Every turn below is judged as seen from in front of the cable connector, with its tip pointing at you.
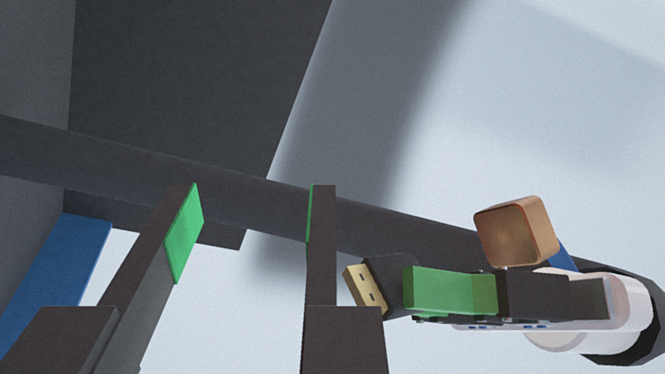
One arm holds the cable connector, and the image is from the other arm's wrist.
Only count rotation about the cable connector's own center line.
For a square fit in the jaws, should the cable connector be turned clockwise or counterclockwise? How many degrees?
clockwise, 27.7°
